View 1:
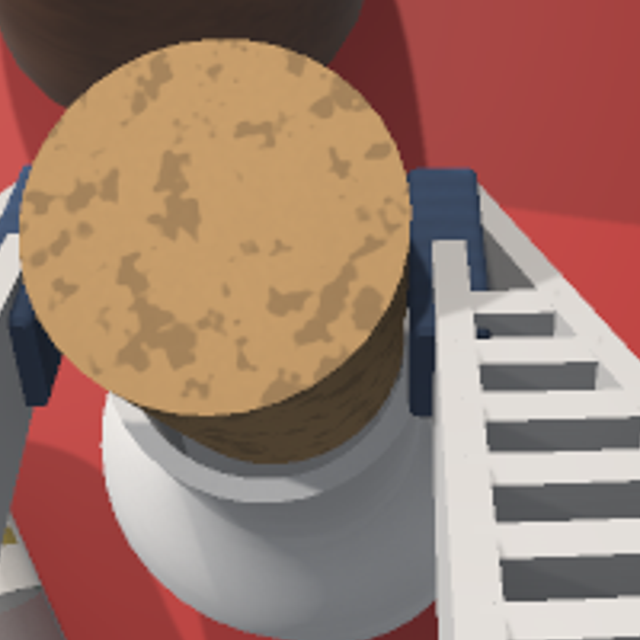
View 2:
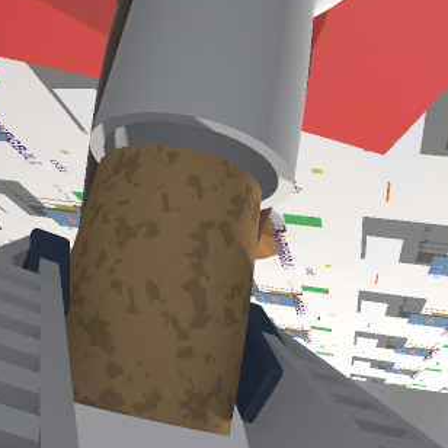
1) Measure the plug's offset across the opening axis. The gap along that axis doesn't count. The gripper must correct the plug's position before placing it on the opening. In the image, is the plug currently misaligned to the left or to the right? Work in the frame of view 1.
To the right

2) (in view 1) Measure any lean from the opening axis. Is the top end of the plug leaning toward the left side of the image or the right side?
Left side
